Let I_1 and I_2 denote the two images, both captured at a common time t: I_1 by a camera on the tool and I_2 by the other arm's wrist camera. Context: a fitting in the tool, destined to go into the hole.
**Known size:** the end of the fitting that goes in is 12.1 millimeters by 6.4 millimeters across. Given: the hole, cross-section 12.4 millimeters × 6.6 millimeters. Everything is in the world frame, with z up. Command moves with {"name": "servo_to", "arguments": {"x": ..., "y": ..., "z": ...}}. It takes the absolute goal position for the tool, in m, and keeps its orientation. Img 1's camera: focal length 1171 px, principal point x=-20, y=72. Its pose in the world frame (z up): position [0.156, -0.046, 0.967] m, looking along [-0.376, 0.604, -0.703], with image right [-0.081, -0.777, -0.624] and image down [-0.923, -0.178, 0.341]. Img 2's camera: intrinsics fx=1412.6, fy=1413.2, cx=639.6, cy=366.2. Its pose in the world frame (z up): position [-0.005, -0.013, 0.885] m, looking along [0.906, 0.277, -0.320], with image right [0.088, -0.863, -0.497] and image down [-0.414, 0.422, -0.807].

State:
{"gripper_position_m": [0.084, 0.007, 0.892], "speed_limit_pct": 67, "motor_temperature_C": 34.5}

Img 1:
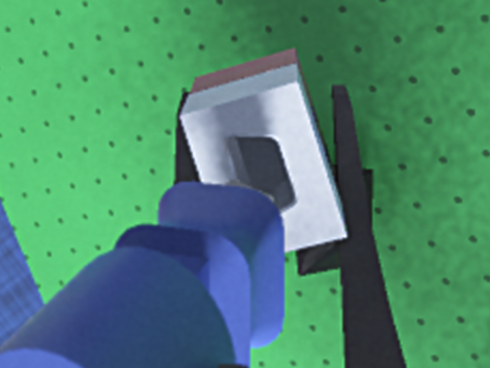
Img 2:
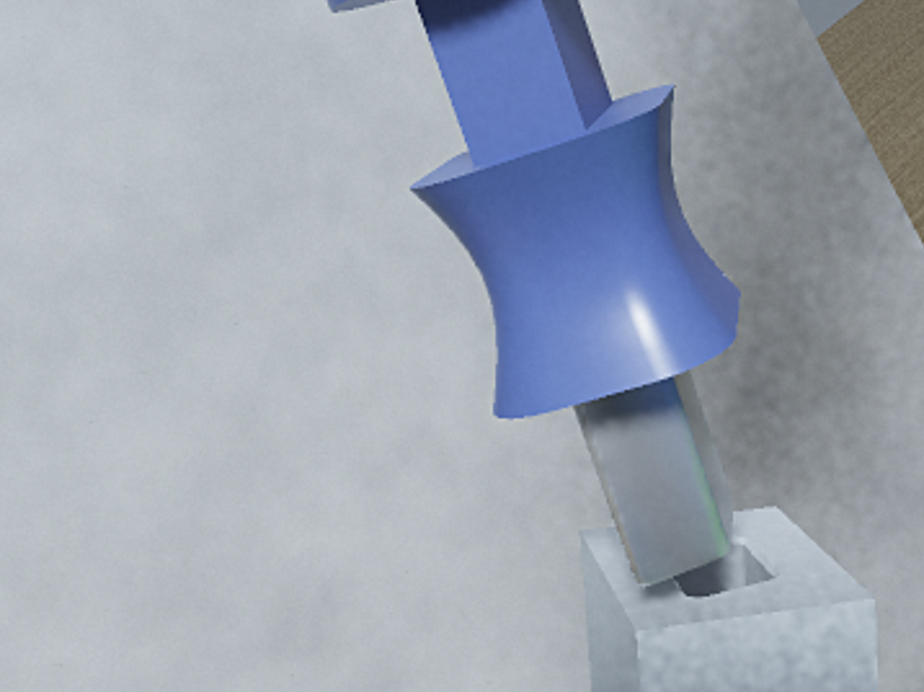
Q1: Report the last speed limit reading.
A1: 67%

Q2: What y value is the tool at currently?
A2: 0.007
